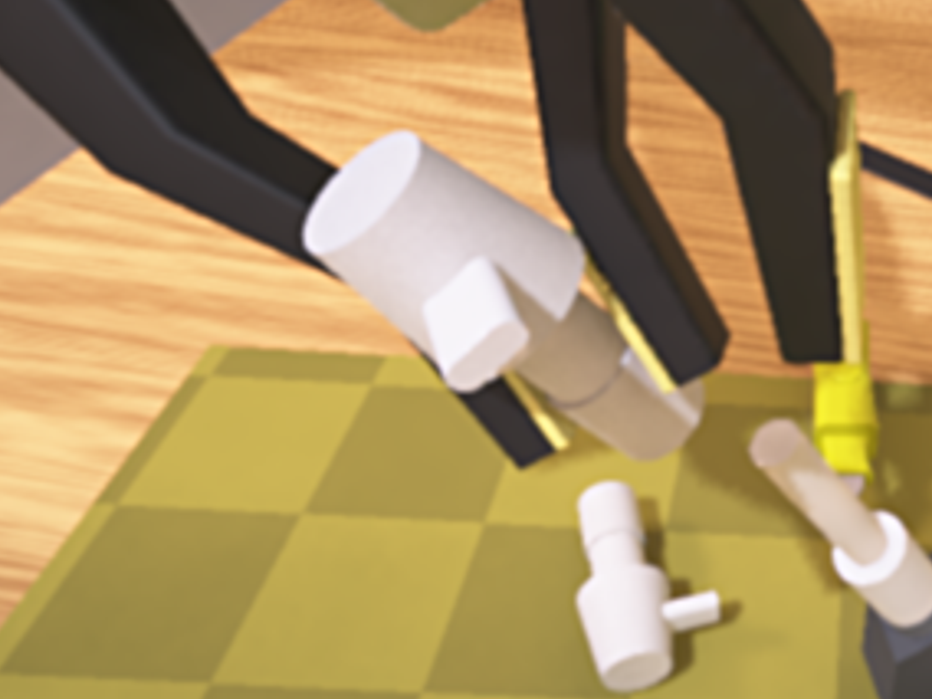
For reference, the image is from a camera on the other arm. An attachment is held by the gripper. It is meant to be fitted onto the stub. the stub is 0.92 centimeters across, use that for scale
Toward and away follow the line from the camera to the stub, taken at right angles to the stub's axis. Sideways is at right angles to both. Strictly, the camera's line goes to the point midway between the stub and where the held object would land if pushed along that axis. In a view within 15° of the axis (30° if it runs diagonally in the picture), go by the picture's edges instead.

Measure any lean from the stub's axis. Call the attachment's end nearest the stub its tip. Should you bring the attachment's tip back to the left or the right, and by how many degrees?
The left, 6°
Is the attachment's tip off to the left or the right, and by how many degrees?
The right, 6°
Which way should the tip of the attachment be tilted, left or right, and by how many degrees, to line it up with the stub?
Left, 6 degrees
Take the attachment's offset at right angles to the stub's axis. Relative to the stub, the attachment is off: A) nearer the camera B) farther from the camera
A
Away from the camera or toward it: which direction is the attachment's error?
Toward the camera.
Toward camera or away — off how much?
8.9 mm toward the camera.
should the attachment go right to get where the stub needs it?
yes
